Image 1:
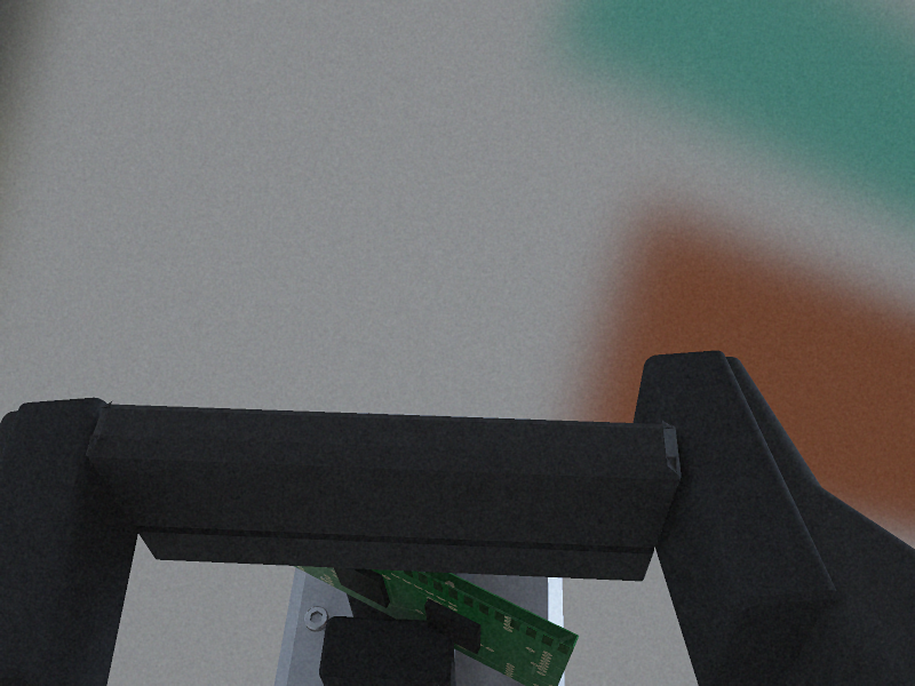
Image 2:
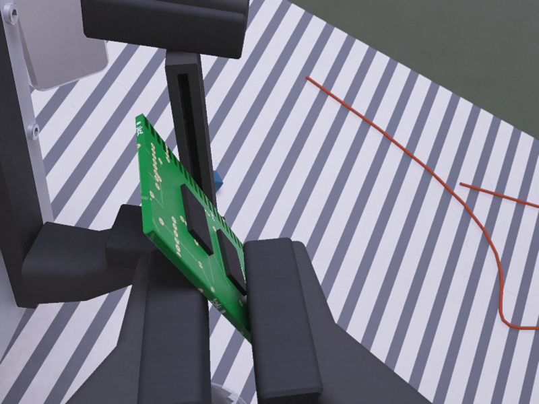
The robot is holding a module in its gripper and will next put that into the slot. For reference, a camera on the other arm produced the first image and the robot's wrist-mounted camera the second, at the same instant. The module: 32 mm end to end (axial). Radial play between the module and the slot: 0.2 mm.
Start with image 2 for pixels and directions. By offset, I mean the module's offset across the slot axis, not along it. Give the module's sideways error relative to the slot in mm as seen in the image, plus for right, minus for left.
+1.8 mm
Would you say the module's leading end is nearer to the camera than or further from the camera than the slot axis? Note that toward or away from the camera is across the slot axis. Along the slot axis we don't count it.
Further
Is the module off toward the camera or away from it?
away
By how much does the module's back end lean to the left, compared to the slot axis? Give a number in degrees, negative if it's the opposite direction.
-7
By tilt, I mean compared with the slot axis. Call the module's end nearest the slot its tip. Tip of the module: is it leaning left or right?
Left.
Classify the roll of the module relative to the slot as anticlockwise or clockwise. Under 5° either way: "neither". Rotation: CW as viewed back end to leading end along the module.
Anticlockwise
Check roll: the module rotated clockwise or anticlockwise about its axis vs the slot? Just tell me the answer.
Anticlockwise
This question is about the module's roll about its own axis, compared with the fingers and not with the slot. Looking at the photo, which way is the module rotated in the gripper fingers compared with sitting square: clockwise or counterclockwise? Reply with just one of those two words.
counterclockwise
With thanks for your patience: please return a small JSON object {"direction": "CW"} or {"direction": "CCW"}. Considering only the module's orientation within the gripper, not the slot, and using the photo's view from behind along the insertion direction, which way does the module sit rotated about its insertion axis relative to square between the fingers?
{"direction": "CCW"}
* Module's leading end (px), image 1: (376, 543)
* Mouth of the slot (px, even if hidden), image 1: (398, 545)
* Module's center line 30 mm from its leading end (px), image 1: (395, 610)
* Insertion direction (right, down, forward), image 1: [-0.02, -0.63, -0.78]
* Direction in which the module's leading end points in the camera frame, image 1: [-0.01, -0.53, -0.85]
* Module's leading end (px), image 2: (205, 201)
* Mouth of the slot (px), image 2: (197, 183)
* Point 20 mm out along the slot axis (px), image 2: (197, 248)
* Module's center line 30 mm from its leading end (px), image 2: (230, 311)
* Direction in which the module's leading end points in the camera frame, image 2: [-0.23, -0.63, 0.74]
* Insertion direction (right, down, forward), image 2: [-0.12, -0.64, 0.76]
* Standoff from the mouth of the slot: 2.9 mm
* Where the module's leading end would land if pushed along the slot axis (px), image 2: (205, 193)
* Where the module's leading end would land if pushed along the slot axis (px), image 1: (374, 532)
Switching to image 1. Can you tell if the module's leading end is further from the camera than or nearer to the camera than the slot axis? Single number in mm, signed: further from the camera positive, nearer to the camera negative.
+2.3
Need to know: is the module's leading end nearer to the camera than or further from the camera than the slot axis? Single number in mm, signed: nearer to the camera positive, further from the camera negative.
-2.3
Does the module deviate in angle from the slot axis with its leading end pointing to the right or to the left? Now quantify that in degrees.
Left, 1°
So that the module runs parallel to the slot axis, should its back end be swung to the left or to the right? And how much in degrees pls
Left, 1°
